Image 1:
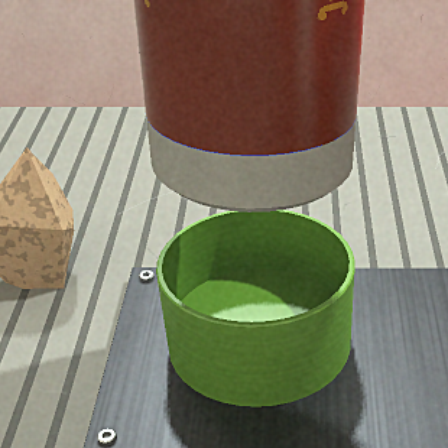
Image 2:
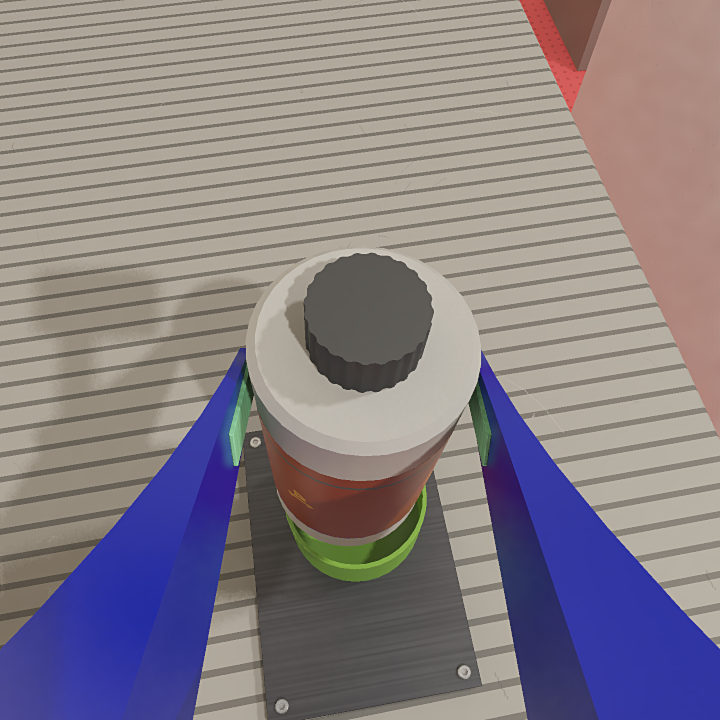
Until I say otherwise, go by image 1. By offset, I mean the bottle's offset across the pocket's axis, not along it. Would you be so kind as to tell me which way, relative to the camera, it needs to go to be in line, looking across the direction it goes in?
Away from the camera

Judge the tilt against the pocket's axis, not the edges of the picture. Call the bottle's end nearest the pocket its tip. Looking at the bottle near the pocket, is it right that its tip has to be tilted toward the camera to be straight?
No

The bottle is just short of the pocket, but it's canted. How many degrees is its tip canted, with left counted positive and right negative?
+2°

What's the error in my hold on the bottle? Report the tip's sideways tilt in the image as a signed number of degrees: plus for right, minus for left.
-2°
